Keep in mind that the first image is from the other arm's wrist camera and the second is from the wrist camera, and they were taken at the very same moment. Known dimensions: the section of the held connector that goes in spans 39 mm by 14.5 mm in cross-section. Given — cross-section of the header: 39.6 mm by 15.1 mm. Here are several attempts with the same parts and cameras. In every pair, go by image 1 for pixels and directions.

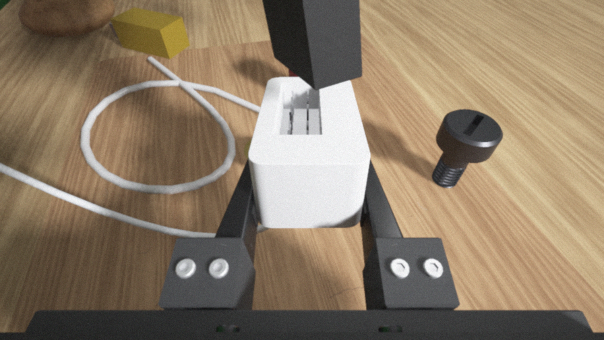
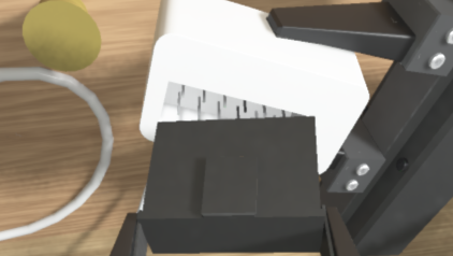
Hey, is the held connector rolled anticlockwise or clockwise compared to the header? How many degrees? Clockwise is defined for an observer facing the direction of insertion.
Anticlockwise, 22°
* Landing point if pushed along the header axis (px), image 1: (312, 104)

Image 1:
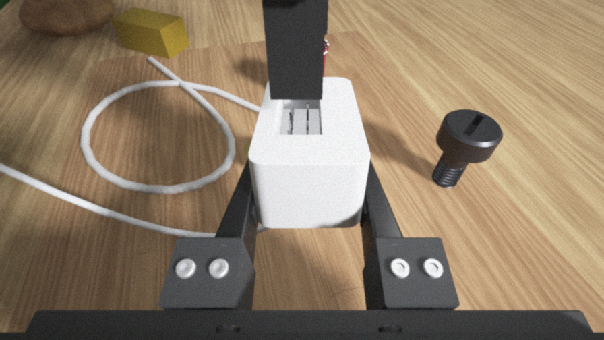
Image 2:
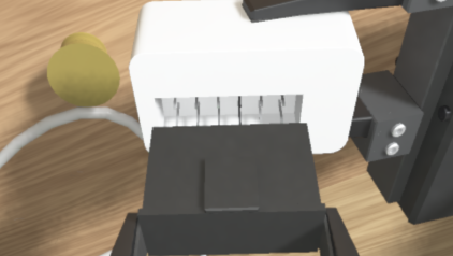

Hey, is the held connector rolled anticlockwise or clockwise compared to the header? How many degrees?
0°
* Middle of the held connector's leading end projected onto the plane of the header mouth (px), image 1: (299, 104)

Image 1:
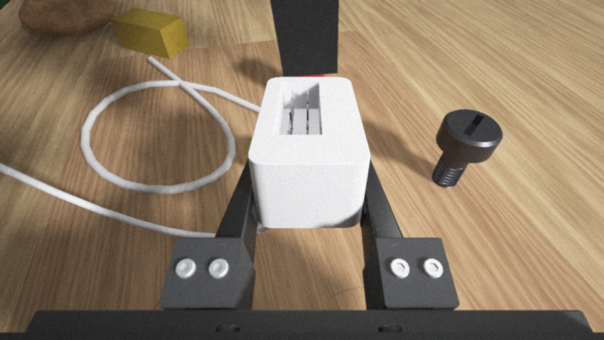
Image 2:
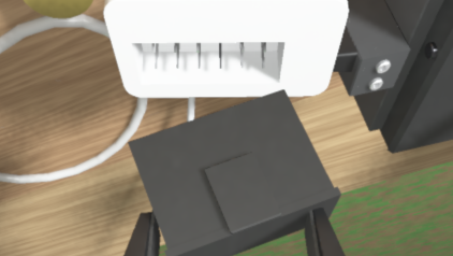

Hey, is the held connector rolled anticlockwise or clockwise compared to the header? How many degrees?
Anticlockwise, 1°
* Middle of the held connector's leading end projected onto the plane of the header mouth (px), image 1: (308, 104)

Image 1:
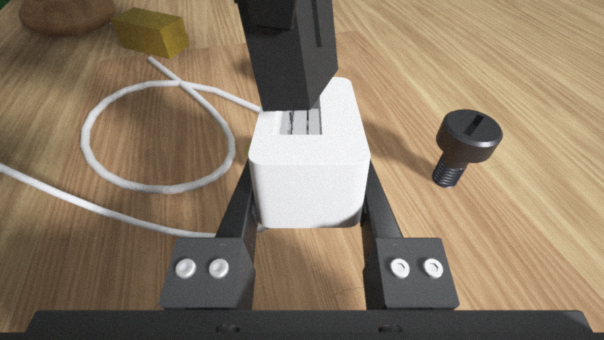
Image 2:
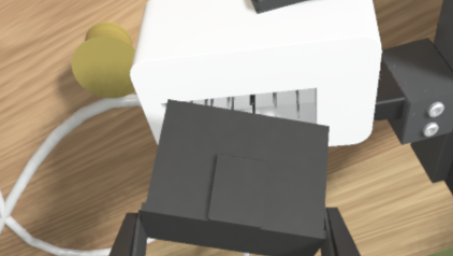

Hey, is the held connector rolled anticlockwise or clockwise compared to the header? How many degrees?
Clockwise, 16°
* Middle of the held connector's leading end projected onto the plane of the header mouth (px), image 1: (305, 106)

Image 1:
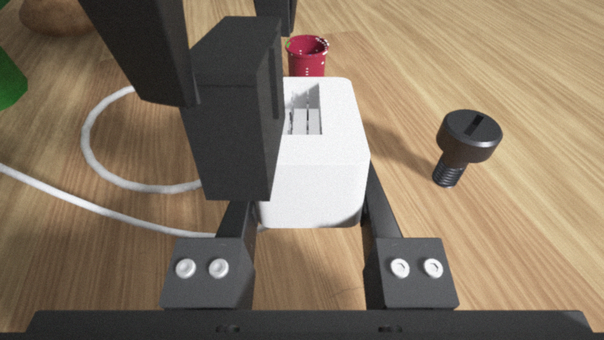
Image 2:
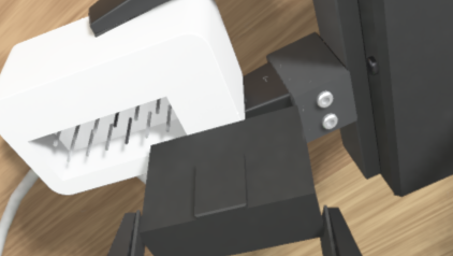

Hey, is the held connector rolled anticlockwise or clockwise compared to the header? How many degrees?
Clockwise, 2°
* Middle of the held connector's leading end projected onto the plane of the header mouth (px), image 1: (253, 152)
